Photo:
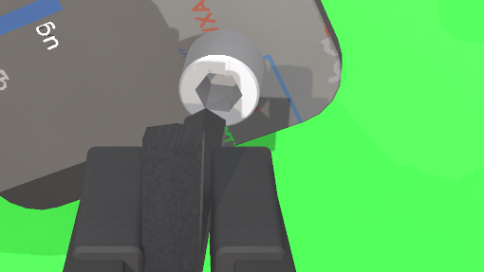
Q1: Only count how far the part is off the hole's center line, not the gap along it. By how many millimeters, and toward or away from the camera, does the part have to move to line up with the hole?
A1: 1.8 mm toward the camera.
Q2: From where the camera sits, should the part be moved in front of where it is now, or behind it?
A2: in front
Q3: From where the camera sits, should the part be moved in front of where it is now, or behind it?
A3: in front
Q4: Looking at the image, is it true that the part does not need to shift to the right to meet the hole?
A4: No
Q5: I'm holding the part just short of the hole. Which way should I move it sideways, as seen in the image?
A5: Right.
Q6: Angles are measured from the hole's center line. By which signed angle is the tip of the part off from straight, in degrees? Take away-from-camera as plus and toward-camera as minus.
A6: +11°
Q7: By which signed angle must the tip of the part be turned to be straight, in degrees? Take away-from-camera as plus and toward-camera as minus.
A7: -11°
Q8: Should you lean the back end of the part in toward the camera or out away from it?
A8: away
